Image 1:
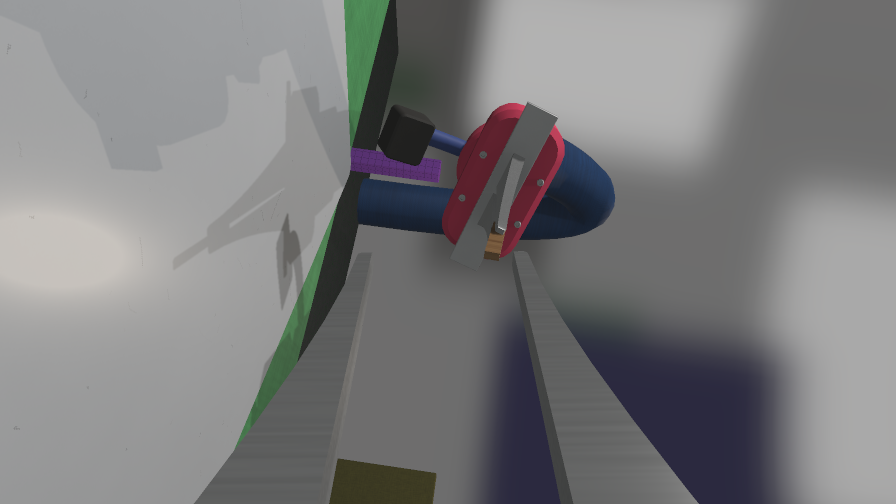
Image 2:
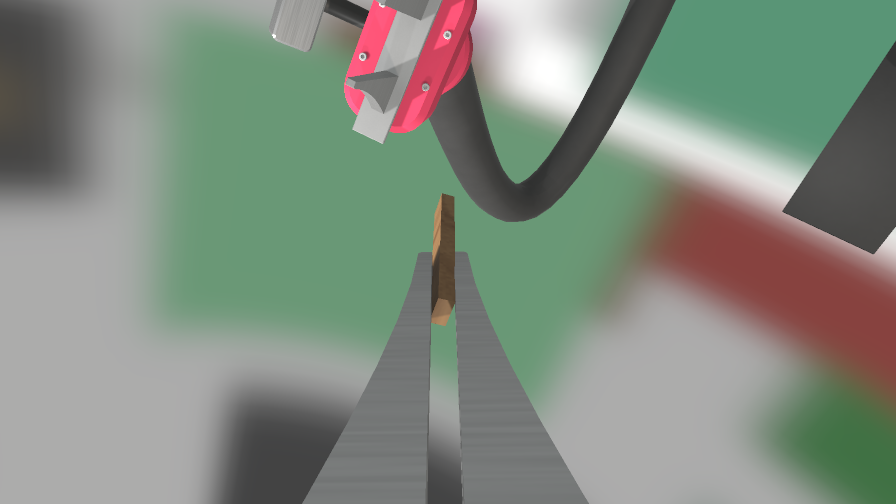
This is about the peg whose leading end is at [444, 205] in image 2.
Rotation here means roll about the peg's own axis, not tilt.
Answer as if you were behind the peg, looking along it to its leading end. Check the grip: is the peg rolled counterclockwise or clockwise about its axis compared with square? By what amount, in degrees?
clockwise, 17.4 degrees
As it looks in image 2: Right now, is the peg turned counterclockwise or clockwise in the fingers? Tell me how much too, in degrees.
clockwise, 17.4 degrees
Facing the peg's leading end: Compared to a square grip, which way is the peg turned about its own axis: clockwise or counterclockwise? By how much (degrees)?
counterclockwise, 17.4 degrees
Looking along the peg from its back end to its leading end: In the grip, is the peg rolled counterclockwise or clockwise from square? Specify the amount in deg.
clockwise, 17.4 degrees
